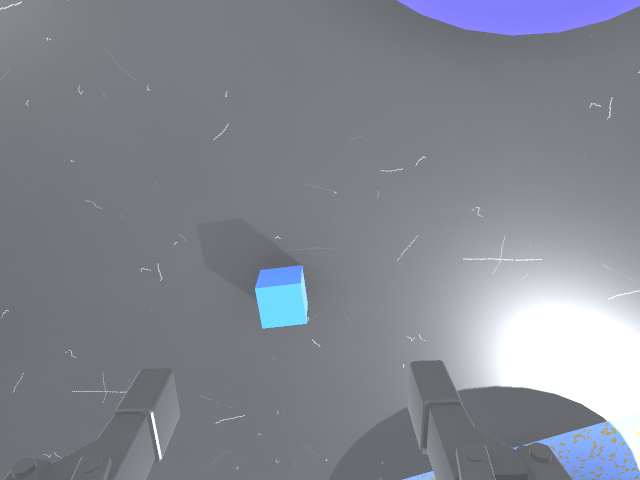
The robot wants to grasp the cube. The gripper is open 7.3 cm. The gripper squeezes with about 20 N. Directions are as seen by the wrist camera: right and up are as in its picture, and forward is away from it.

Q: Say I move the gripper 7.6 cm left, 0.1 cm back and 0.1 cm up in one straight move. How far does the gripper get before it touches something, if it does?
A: All the way

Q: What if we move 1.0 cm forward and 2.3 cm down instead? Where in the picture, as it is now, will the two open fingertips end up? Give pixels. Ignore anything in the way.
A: [187, 448] and [402, 442]
